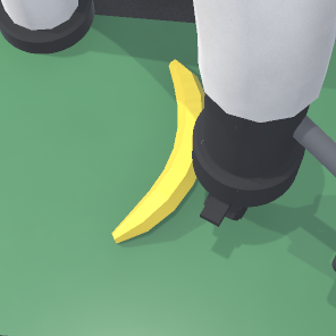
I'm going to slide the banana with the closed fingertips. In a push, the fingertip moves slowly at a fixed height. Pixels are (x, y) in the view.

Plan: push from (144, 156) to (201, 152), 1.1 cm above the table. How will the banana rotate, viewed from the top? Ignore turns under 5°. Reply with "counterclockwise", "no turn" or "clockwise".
counterclockwise
